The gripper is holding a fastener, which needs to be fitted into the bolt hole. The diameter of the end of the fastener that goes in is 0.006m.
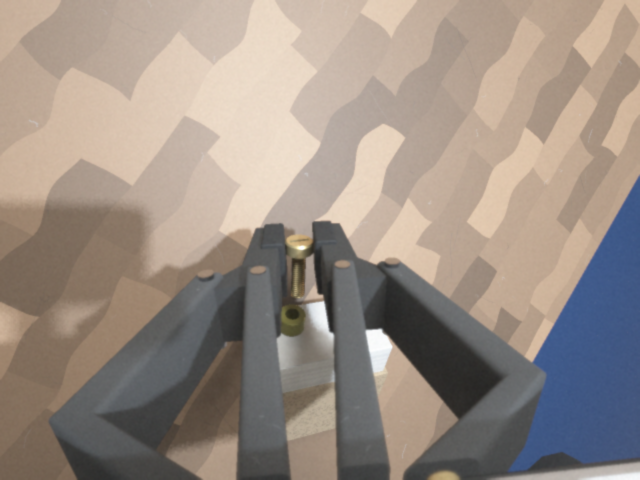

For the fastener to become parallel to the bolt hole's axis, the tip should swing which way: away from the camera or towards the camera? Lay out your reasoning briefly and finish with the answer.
If it were straight, the fastener would be seen about 44° from end-on
It's seen about 54° from end-on
Its tail end leans 54 - 44 = 10° away from the camera, so its tip points towards the camera
So: away
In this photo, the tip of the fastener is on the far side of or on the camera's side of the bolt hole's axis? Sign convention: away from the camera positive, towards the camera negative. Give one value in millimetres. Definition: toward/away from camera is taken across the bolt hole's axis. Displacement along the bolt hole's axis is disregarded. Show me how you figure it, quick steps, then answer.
Tip at (297, 294), bolt hole at (292, 314)
Gap along the axis ≈ 13.8 mm
Pushed straight in, it lands at (295, 315)
Its miss has a component of 1.6 px towards the camera
Scale that way ≈ 1.71 px/mm
Offset = 1.6 / 1.71 = 0.9 mm
So: -0.9
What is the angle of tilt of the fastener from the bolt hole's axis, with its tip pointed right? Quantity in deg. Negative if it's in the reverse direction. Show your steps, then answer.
Tip at (297, 294)
20 mm back along its center line: (299, 253)
If it were straight, that would be at (302, 258)
The difference has a component of 3.6 px left
At about 2.54 px/mm, that's 3.6 / 2.54 = 1.4 mm
Its tail end leans asin(1.4 / 20) = 4° that way, so its tip points right
So: +4
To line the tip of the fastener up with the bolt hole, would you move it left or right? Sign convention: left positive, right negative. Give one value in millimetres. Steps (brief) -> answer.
Tip at (297, 294), bolt hole at (292, 314)
Gap along the axis ≈ 13.8 mm
Pushed straight in, it lands at (295, 315)
Its miss has a component of 3.0 px right
Scale that way ≈ 2.24 px/mm
Offset = 3.0 / 2.24 = 1.3 mm
So: +1.3
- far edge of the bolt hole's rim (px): (293, 308)
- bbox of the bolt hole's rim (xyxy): [285, 308, 299, 319]
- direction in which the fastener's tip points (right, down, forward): [-0.06, 0.88, 0.48]
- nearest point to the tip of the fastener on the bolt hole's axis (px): (294, 292)
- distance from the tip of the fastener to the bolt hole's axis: 1.6 mm
